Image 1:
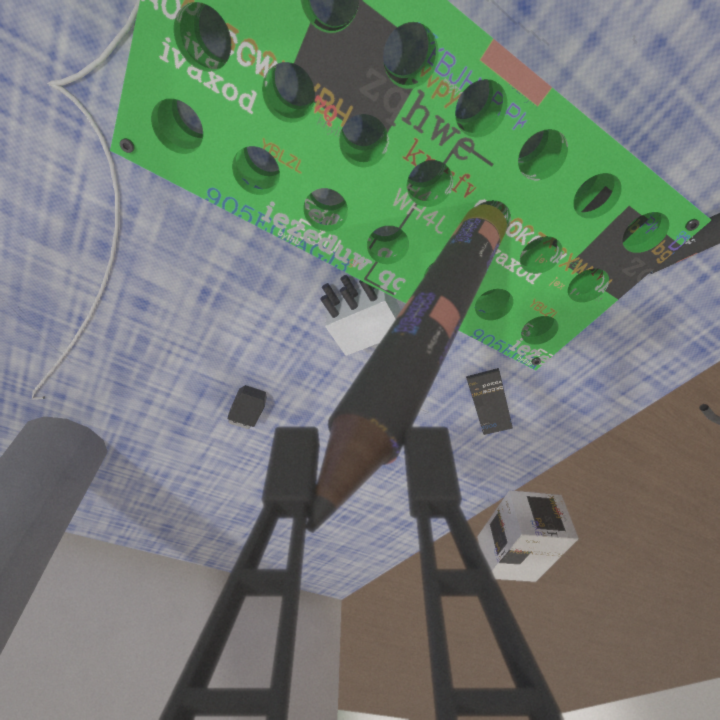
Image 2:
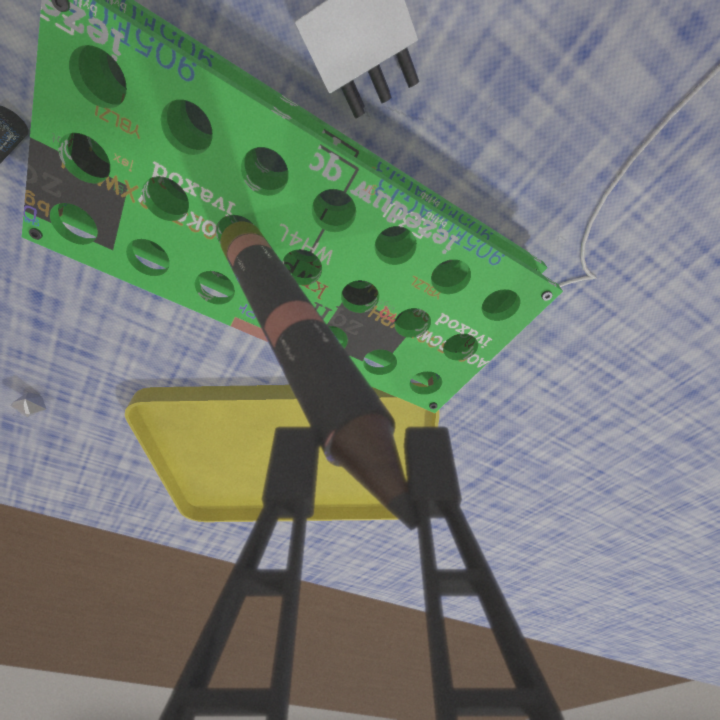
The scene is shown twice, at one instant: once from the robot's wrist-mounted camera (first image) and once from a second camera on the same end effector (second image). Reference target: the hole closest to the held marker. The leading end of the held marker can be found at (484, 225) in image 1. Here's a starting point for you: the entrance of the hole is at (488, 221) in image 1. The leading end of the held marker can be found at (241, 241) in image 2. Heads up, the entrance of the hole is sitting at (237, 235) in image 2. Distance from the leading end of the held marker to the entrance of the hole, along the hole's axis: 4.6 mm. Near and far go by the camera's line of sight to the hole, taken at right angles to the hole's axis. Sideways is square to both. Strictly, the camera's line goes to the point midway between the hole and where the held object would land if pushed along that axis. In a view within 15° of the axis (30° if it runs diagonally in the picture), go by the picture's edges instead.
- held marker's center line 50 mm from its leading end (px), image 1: (450, 285)
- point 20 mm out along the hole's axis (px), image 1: (499, 243)
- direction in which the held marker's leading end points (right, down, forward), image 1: [0.43, -0.61, 0.67]
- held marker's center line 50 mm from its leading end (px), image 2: (274, 296)
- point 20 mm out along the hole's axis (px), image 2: (226, 257)
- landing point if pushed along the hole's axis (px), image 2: (244, 236)
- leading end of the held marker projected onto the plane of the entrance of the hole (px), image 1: (482, 220)
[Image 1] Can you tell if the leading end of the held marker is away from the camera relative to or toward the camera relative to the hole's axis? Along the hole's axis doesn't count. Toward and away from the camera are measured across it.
toward
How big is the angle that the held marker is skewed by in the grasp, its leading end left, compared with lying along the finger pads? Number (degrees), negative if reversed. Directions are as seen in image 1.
-25
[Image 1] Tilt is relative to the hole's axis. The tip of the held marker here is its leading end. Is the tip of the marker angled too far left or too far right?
Too far right
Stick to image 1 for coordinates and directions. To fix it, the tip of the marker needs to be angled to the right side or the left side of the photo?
It needs to be angled to the left side.
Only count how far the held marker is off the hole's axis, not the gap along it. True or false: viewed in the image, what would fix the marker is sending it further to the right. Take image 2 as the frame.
False
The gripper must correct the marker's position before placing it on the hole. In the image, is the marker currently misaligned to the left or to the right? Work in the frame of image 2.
To the right
